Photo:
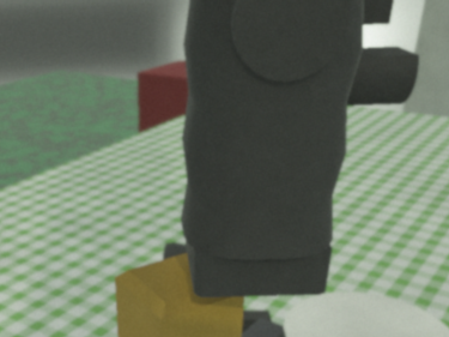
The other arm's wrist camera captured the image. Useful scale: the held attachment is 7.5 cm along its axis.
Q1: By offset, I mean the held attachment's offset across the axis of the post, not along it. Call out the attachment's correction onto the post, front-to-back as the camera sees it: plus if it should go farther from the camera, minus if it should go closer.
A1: +1.4 mm
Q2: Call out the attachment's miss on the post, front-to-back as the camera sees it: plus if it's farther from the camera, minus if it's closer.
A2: -1.4 mm
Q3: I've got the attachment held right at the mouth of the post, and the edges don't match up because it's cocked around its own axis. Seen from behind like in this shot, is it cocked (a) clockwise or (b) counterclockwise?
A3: a
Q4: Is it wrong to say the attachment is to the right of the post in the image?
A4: No
